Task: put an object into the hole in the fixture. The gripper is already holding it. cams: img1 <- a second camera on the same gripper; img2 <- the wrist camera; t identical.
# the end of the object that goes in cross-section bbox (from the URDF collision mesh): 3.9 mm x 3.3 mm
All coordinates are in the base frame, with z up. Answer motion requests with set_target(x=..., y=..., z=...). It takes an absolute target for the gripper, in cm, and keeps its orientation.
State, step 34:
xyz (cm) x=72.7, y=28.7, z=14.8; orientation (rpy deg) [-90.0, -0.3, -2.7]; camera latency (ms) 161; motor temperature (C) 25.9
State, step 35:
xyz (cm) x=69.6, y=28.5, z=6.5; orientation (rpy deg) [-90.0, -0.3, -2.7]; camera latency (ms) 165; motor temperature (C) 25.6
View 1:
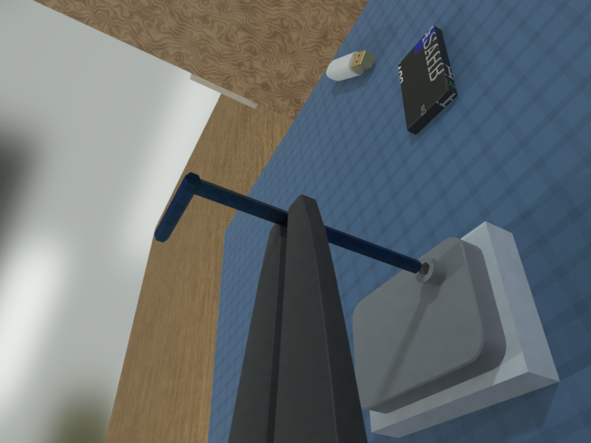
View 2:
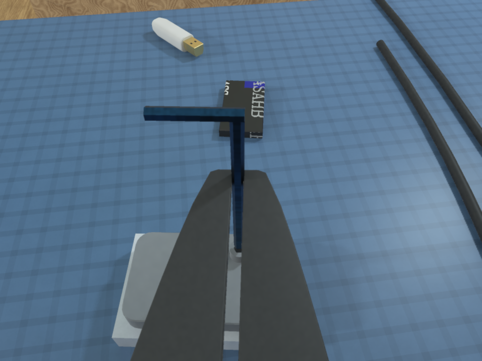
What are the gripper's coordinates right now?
x=69.6, y=28.5, z=6.5

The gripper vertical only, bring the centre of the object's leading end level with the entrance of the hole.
set_target(x=69.6, y=28.5, z=6.3)
